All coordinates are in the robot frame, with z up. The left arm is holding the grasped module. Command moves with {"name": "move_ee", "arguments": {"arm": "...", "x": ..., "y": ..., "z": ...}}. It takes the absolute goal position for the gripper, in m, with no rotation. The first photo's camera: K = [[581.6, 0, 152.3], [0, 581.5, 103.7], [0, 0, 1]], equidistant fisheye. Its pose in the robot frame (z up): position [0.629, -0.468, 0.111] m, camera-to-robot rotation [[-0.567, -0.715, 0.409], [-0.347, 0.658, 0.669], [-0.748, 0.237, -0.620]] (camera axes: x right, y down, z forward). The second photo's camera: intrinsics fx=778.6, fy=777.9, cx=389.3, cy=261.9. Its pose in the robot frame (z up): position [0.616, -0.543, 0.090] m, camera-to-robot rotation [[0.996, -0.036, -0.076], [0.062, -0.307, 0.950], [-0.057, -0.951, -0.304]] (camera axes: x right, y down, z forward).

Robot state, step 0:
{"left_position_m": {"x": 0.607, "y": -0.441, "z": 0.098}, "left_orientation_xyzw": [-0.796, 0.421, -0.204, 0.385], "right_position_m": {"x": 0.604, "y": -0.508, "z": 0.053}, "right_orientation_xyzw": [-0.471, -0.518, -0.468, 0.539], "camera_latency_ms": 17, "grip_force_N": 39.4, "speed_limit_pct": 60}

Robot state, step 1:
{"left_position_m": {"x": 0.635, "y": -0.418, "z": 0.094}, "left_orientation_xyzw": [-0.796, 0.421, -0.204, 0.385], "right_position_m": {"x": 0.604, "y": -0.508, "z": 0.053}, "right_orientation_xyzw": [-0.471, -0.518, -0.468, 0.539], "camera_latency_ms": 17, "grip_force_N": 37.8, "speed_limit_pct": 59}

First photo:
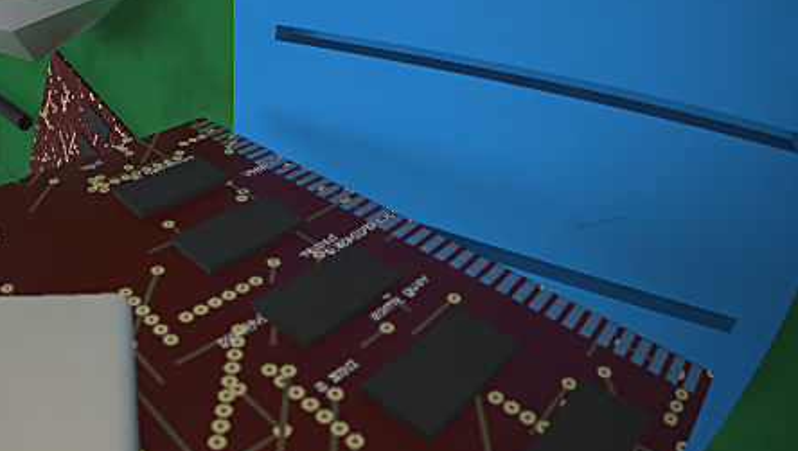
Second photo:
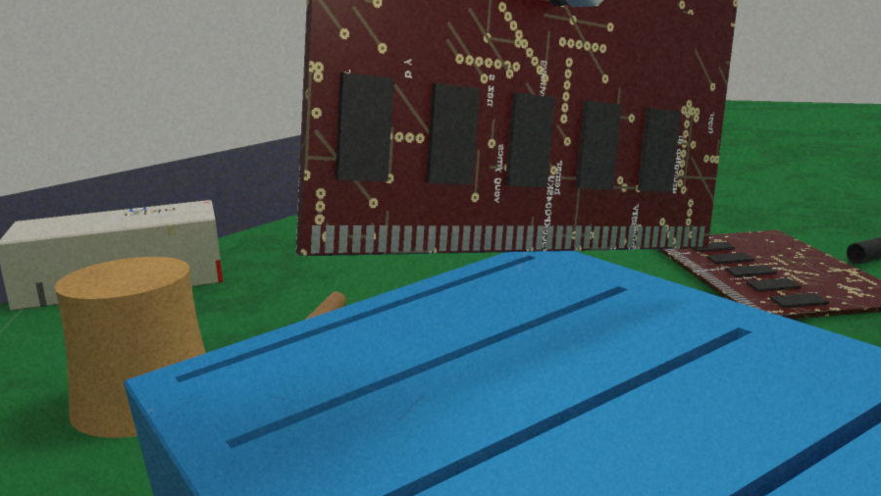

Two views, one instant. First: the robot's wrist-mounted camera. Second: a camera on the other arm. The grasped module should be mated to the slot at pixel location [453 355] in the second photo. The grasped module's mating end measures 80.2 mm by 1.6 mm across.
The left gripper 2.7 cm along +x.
{"name": "move_ee", "arguments": {"arm": "left", "x": 0.662, "y": -0.418, "z": 0.094}}
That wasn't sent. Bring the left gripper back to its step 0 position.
{"name": "move_ee", "arguments": {"arm": "left", "x": 0.607, "y": -0.441, "z": 0.098}}
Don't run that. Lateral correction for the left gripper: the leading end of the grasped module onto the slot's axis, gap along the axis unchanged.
{"name": "move_ee", "arguments": {"arm": "left", "x": 0.621, "y": -0.414, "z": 0.093}}
